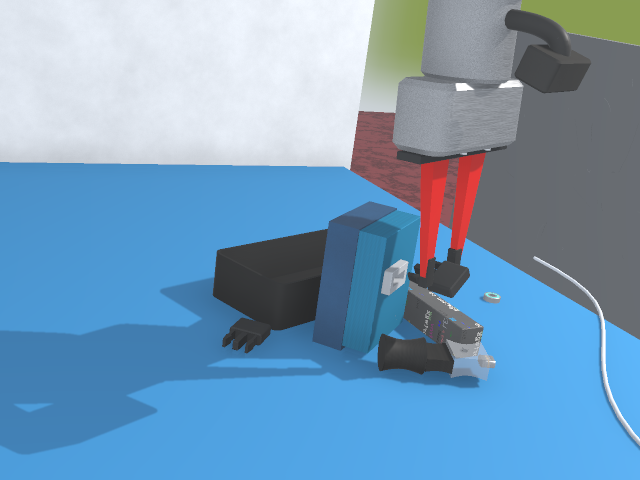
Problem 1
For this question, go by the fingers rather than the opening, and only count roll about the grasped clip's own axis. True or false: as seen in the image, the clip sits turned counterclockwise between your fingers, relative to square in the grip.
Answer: True
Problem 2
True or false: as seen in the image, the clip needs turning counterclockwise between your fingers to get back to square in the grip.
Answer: False
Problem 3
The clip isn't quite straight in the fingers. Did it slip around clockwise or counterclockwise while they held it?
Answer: It slipped around counterclockwise, 30 degrees.
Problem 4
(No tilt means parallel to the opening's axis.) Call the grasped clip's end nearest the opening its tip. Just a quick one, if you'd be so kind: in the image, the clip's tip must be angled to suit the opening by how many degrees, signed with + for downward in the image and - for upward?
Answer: +2°
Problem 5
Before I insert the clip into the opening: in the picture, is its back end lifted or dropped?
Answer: Dropped
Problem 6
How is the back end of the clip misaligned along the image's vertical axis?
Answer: Tilted down
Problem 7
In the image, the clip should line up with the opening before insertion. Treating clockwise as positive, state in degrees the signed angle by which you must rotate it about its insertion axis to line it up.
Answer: +30°
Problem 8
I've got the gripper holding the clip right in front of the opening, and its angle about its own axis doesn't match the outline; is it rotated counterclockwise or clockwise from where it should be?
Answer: It's rotated 30° counterclockwise from where it should be.
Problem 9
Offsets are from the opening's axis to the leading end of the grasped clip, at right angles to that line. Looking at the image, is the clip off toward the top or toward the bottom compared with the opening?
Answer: It's off toward the top of the image.
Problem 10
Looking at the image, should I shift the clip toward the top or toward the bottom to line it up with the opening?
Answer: Shift it toward the bottom of the image.
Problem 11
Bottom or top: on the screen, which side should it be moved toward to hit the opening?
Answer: bottom
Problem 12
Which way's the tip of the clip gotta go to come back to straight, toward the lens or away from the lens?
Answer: Toward
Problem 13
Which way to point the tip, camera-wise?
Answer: Toward the camera.
